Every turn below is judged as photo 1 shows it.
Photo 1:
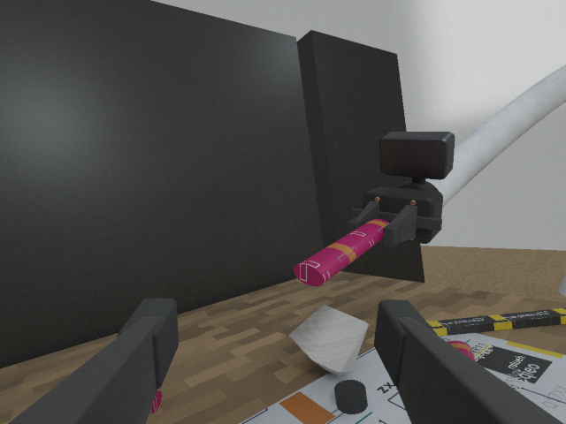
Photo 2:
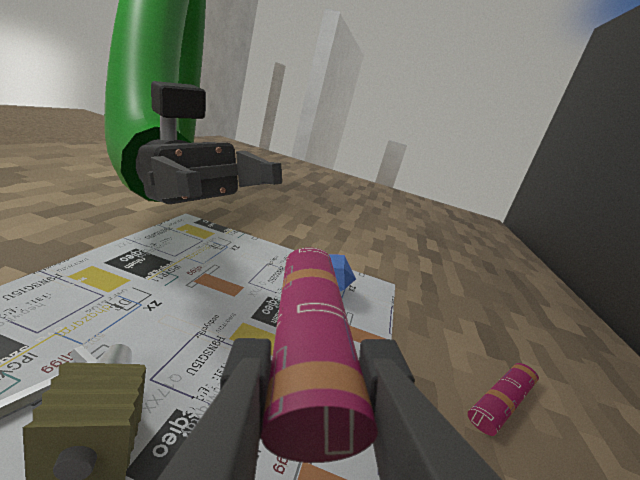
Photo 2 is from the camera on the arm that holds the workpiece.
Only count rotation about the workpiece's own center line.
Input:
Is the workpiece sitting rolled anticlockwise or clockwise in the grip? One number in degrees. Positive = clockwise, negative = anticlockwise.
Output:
+2.8
